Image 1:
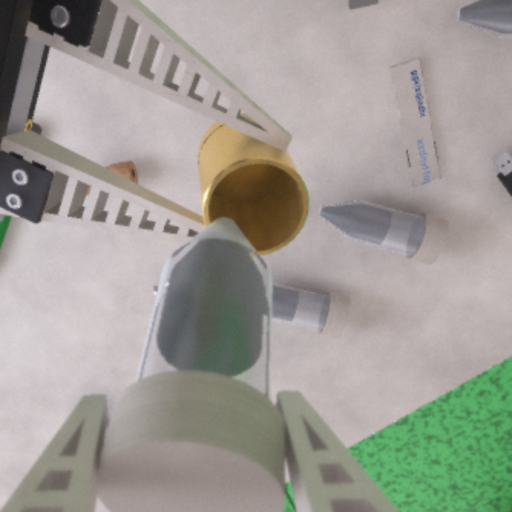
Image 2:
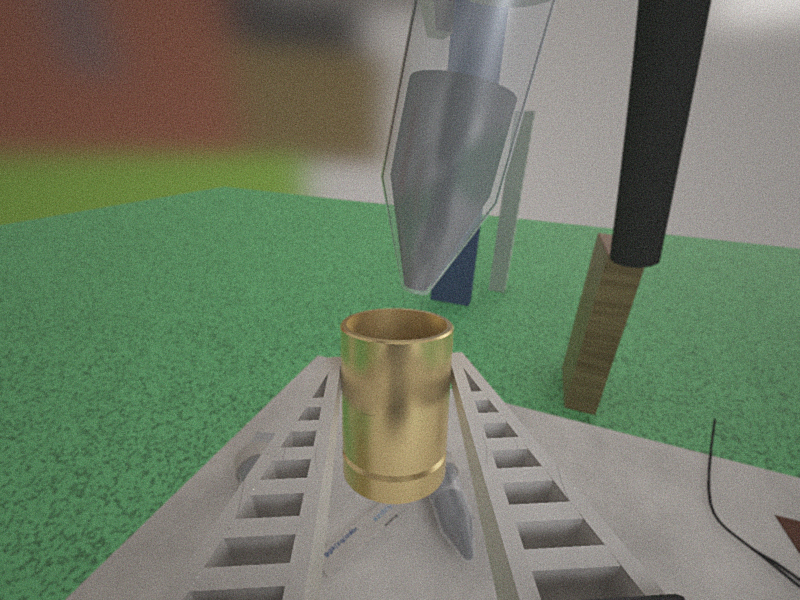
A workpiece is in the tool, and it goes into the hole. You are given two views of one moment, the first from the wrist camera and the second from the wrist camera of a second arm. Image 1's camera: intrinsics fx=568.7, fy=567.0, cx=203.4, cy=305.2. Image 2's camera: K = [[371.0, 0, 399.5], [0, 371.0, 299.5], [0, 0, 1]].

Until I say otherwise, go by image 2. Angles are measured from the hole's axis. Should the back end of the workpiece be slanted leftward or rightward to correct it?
It should be slanted leftward.

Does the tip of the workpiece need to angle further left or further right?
Further right

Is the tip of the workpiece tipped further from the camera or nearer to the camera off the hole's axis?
Further

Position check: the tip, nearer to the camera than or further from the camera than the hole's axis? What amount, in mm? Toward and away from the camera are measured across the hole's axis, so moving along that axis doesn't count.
8.5 mm nearer
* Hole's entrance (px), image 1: [256, 209]
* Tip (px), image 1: [224, 227]
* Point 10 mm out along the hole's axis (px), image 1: [260, 226]
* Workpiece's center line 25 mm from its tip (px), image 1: [215, 291]
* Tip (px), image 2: [414, 289]
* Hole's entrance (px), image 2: [397, 322]
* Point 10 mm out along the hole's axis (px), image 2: [397, 284]
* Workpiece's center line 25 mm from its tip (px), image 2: [441, 176]
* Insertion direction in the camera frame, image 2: [-0.02, 0.97, 0.24]
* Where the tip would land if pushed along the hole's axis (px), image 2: [413, 334]
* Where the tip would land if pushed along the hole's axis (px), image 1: [221, 210]
